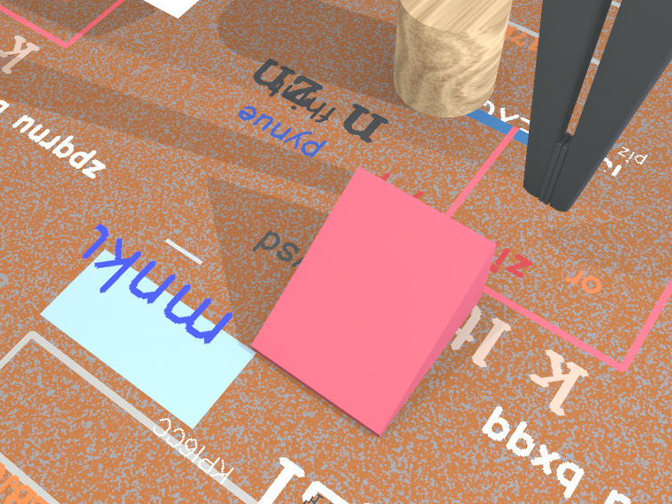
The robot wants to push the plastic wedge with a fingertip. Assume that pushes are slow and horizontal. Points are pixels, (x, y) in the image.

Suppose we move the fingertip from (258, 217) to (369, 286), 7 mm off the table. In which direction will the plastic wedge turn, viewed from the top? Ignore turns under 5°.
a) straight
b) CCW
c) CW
a
